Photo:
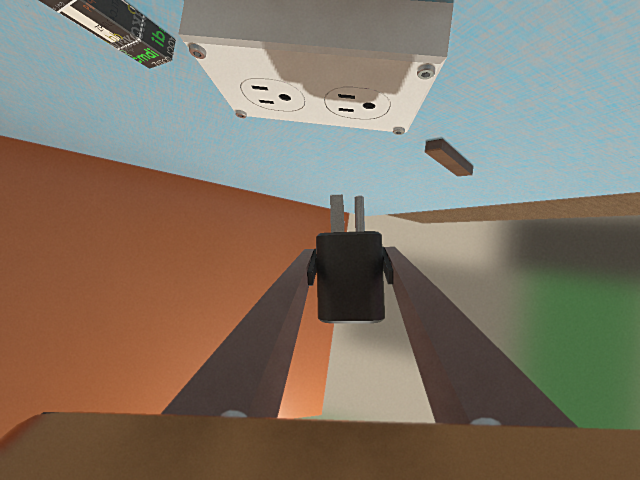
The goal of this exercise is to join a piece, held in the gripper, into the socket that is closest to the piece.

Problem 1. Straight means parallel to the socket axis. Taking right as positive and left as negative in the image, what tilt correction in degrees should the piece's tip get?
10°
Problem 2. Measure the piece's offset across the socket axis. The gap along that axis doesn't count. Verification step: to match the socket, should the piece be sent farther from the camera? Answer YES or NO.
NO
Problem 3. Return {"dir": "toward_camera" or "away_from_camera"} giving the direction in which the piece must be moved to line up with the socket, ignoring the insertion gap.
{"dir": "toward_camera"}
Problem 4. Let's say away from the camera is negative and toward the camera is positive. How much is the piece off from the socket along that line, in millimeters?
-8.2 mm
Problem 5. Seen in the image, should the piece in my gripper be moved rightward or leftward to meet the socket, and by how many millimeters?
Leftward, 1.6 mm
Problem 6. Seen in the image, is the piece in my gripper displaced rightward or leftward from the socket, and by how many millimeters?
Rightward, 1.6 mm
